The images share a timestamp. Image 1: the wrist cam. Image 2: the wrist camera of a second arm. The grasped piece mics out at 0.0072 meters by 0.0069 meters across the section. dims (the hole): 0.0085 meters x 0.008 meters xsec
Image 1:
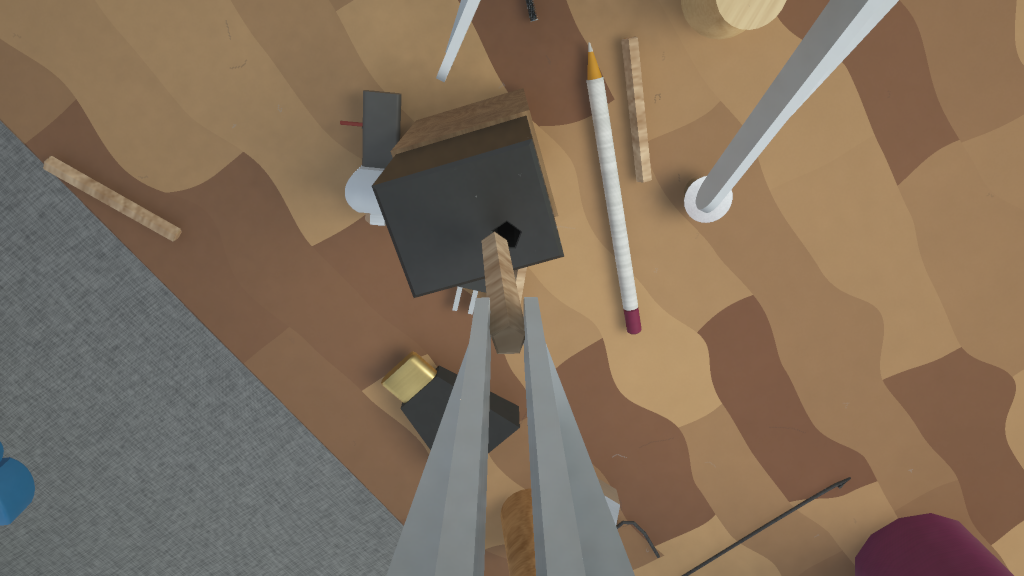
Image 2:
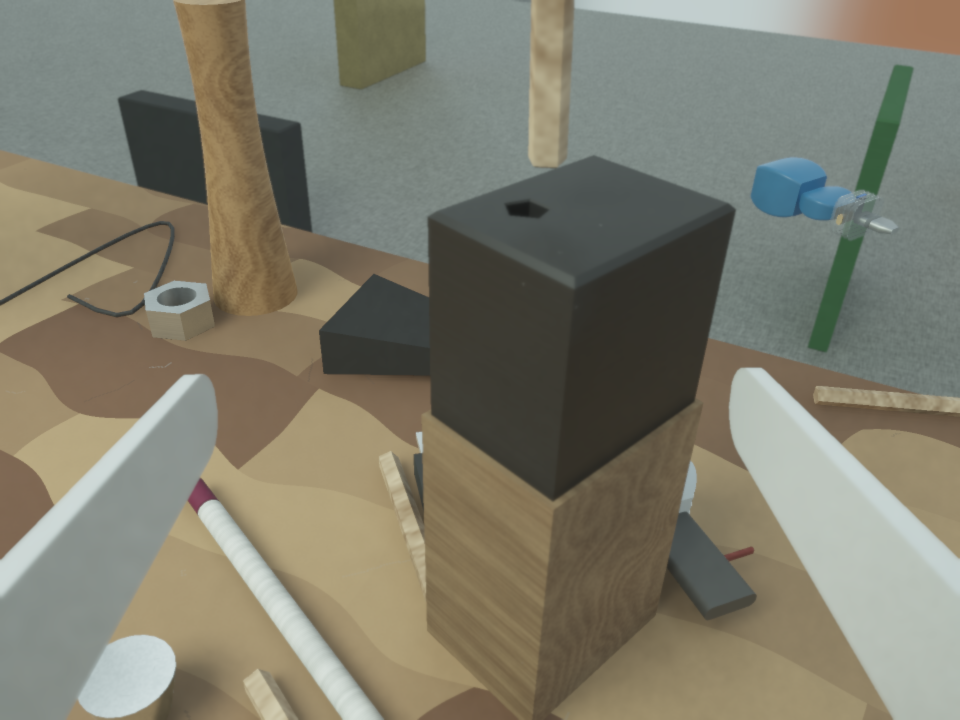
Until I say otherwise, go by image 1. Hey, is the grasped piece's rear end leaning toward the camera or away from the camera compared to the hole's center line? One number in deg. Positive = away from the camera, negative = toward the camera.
-1.3
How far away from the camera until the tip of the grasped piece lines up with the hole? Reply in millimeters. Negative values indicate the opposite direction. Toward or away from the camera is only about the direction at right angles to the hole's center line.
0.4
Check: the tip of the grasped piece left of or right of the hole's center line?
left
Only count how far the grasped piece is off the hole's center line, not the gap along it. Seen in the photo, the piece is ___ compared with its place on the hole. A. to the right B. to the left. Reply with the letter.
B
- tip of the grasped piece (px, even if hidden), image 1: (494, 244)
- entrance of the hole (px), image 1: (506, 236)
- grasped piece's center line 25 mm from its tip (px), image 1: (498, 273)
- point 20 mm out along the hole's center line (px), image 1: (506, 258)
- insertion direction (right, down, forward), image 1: [-0.01, -0.38, 0.93]
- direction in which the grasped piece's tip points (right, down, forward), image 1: [-0.07, -0.36, 0.93]
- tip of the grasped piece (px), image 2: (547, 162)
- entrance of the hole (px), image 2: (526, 208)
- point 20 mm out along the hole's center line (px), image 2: (533, 103)
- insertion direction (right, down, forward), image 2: [-0.02, 0.82, 0.57]
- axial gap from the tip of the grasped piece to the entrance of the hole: 8.8 mm
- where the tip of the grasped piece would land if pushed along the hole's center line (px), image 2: (543, 206)
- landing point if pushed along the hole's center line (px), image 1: (494, 234)
